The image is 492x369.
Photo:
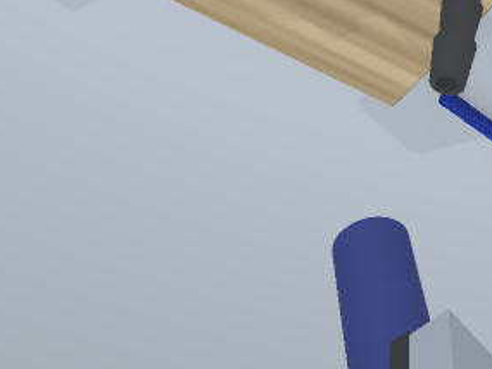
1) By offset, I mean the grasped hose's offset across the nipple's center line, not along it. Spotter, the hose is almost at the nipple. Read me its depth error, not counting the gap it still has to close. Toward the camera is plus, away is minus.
-5.2 mm

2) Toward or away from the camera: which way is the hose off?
Away from the camera

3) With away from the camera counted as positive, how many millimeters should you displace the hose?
-5.2 mm

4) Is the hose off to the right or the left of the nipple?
It's off to the left.

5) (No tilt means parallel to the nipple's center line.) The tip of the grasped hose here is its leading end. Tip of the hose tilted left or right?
Left

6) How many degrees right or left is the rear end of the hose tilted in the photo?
20.8° right.

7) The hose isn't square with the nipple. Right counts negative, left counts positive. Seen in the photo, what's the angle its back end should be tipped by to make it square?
20.8°

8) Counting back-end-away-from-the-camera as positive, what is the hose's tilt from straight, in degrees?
-17.1 degrees

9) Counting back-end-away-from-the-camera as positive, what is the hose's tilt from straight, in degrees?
-17.1 degrees

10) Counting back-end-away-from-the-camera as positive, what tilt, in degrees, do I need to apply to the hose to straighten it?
17.1 degrees
